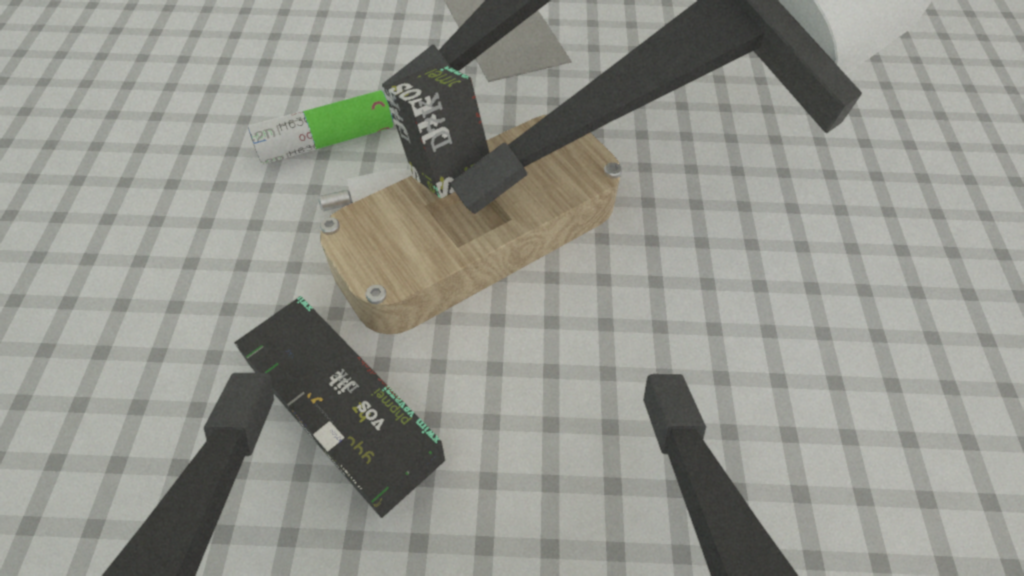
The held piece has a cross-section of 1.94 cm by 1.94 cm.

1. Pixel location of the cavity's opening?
[468, 212]
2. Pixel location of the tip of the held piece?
[453, 175]
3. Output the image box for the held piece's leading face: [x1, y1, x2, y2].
[413, 153, 494, 199]
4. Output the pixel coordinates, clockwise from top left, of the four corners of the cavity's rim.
[424, 205], [477, 179], [512, 219], [457, 248]
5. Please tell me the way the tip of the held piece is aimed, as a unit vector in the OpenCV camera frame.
[0.20, 0.76, 0.62]
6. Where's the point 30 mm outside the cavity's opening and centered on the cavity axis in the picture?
[463, 143]
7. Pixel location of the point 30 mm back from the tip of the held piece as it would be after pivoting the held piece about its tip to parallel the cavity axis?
[446, 100]
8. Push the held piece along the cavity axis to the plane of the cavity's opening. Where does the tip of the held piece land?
[454, 191]
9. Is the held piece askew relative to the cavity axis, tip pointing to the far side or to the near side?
Near side
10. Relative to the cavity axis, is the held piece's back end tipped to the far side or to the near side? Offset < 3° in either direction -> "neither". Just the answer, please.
Far side
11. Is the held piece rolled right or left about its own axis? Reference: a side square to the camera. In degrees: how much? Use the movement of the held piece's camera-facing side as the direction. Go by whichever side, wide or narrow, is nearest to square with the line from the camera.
Right, 21°
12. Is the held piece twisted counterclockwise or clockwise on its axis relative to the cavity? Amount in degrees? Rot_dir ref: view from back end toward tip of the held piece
Counterclockwise, 1°
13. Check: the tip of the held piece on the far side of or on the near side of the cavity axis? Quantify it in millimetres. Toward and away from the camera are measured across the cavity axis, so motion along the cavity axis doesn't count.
Far side, 9.4 mm
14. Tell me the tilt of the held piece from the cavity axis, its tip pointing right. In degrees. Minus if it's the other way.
10
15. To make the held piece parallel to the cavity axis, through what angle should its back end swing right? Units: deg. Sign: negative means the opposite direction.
10
